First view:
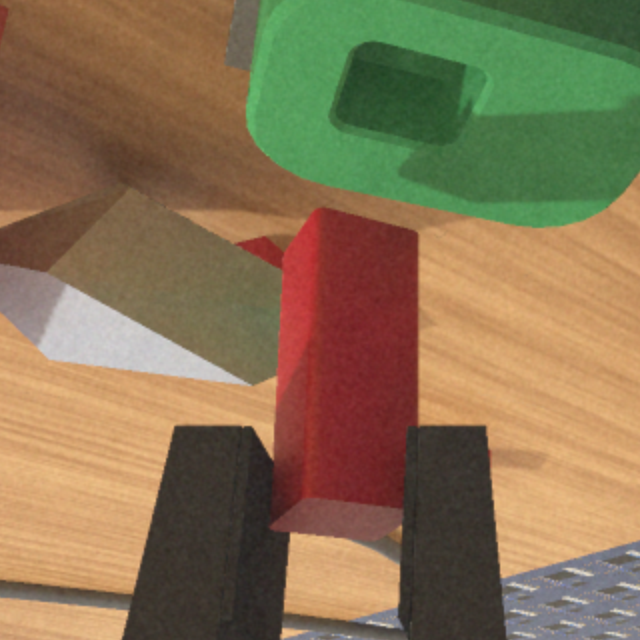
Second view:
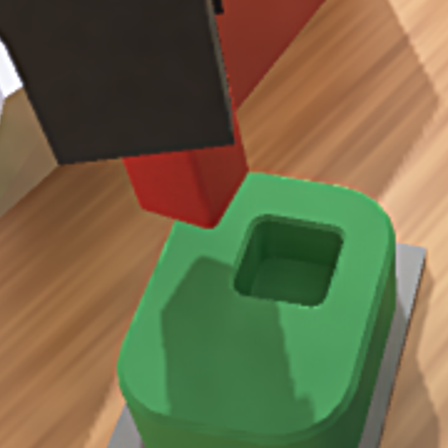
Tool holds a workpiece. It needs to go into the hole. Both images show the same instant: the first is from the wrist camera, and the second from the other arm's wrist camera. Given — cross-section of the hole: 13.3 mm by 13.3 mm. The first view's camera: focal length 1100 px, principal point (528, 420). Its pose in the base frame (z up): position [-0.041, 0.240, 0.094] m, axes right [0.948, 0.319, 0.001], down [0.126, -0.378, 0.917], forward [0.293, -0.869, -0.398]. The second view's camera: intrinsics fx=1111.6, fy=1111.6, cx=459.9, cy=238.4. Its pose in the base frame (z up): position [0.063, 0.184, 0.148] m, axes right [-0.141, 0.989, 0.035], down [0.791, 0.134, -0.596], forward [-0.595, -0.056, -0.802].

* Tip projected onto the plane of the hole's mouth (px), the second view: (205, 230)
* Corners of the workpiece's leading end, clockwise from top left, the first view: (317, 204), (423, 232), (379, 280), (280, 257)
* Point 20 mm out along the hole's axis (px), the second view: (274, 167)
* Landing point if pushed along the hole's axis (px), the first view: (356, 168)
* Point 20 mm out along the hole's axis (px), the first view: (400, 272)
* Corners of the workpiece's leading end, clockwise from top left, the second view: (176, 144), (252, 166), (214, 231), (135, 207)
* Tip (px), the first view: (350, 245)
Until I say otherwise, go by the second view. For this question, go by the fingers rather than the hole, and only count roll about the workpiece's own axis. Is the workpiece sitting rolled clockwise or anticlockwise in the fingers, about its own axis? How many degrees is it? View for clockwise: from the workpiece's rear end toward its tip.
Clockwise, 30 degrees
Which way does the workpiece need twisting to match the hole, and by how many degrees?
Counterclockwise, 9°
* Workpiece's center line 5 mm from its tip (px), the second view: (187, 163)
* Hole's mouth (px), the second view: (288, 259)
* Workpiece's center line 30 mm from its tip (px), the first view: (342, 514)
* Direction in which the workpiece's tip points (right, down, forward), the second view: [-0.01, 0.57, 0.82]
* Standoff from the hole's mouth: 10 mm
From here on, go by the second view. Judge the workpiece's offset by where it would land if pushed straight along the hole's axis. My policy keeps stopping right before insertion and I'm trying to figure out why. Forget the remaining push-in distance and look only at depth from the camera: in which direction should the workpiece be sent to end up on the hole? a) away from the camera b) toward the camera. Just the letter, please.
b
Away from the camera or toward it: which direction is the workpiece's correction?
Toward the camera.
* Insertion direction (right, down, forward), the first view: [0.00, -0.92, 0.40]
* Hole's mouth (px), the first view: (409, 101)
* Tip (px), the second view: (194, 186)
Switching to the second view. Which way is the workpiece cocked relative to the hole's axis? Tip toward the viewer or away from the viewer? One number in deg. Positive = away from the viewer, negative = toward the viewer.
2
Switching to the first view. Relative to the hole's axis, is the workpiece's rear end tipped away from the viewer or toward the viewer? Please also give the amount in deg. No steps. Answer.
Away, 1 degree
